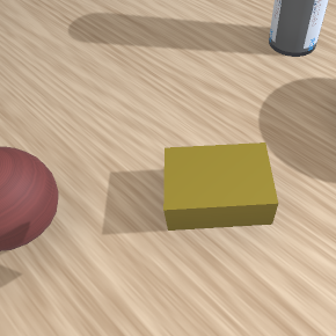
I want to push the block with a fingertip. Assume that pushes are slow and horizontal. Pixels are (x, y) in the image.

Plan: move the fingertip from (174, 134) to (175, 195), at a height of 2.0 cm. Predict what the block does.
It slides, and turns counterclockwise by about 50° (seen from above).
